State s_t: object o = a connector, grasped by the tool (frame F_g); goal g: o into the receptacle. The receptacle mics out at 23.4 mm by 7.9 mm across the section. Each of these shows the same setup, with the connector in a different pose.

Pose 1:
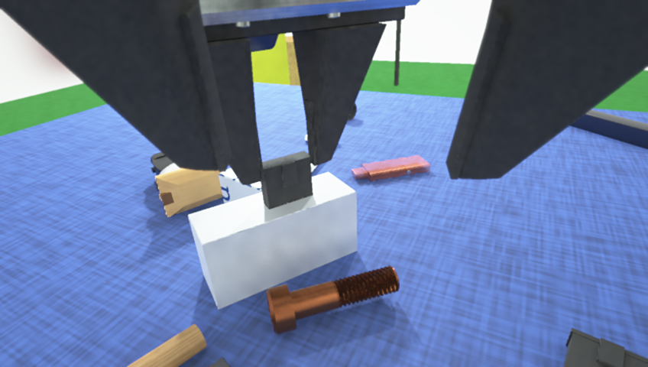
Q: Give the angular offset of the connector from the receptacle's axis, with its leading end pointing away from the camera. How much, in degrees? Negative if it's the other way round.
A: 0
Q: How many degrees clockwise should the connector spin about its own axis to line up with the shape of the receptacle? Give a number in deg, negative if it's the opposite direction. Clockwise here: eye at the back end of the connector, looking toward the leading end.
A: 0
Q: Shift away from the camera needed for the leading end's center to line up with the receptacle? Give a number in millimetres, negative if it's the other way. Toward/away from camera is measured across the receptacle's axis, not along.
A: 0
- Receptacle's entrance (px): [288, 198]

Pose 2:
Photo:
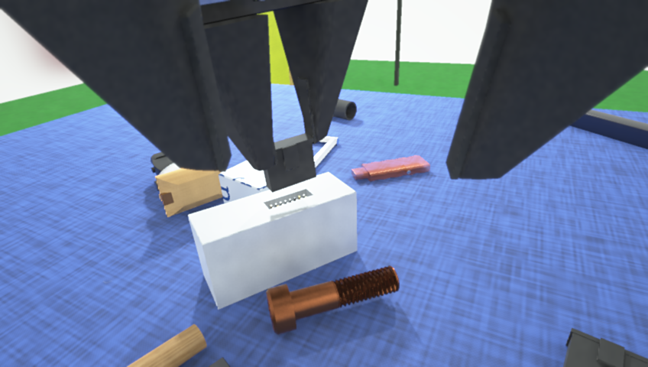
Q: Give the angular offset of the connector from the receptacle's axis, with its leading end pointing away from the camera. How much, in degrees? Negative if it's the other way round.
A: +2
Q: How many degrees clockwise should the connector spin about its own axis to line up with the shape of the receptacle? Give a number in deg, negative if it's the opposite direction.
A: -2
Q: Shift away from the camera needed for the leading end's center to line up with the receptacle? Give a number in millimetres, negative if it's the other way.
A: -1
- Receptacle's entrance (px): [288, 198]

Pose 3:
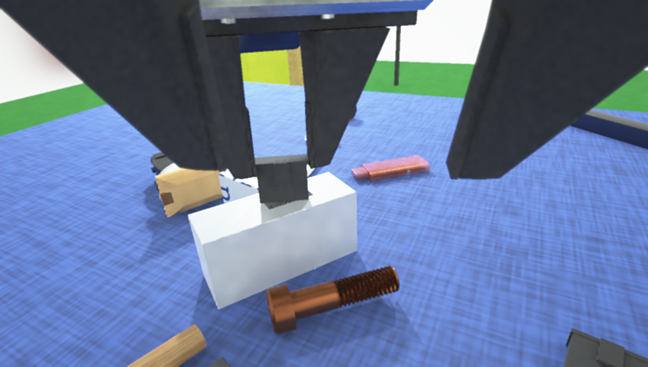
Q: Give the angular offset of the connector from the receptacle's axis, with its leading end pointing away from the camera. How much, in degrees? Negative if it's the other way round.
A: -1
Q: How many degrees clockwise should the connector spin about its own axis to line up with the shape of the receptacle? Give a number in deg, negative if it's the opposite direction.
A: -23
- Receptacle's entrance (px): [288, 198]

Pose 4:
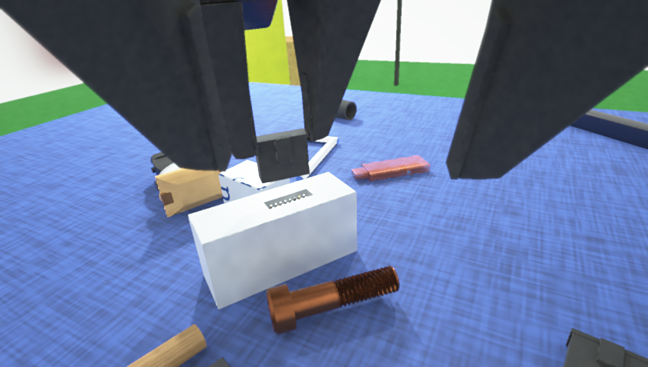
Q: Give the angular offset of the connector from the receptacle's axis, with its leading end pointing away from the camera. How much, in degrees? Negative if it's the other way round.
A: 0
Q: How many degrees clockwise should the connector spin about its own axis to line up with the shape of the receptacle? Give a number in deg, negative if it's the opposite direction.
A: -10
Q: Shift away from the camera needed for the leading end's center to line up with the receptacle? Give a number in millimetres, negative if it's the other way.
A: -2
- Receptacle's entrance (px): [288, 198]

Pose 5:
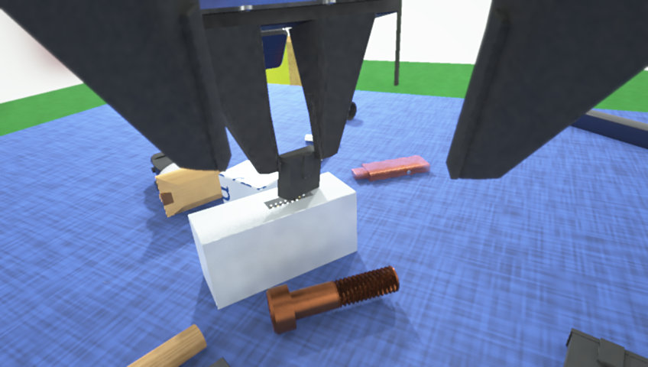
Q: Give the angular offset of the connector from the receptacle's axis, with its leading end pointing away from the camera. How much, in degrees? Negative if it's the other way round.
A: -5
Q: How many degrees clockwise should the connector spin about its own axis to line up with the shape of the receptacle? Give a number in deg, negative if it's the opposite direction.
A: +24
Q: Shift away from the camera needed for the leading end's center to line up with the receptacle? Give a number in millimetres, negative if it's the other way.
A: -2
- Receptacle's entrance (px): [288, 198]

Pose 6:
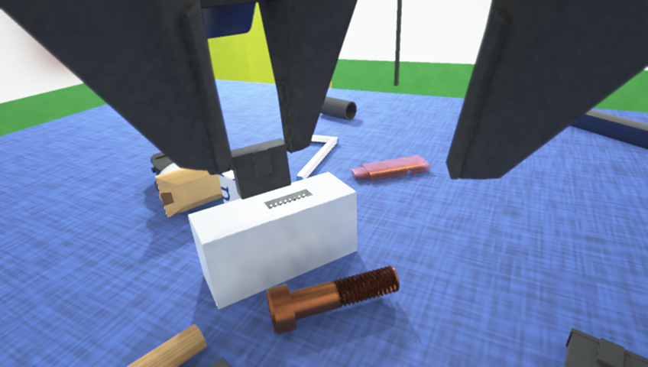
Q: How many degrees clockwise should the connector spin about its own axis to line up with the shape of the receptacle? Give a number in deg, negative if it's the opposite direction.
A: -3
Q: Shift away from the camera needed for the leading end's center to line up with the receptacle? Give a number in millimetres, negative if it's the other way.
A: +8
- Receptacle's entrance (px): [288, 198]

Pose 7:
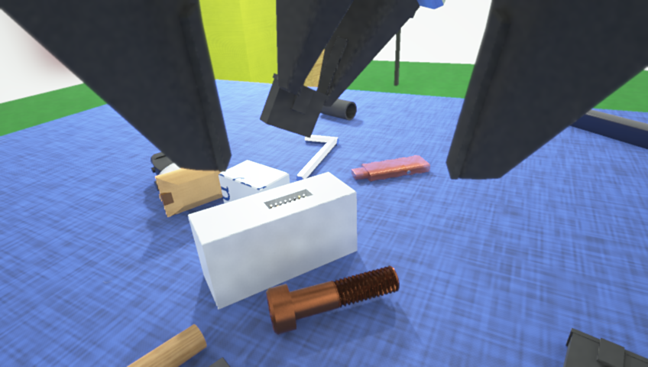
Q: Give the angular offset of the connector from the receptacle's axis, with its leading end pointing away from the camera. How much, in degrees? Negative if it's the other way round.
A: -12
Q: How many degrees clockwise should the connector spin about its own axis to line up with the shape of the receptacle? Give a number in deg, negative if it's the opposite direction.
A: +1
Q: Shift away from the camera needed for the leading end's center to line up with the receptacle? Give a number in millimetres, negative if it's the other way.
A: -1
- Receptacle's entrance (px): [288, 198]

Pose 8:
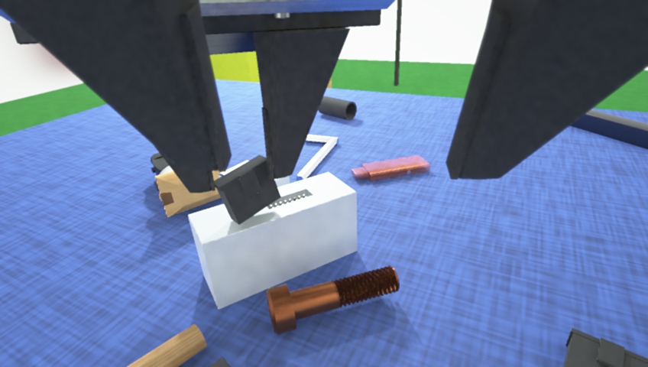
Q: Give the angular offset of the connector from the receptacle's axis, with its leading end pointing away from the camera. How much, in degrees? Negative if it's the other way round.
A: +1
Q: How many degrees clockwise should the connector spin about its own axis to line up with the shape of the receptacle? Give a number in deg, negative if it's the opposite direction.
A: +10
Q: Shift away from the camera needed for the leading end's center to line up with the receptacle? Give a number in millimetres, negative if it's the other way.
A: +10
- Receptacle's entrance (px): [288, 198]
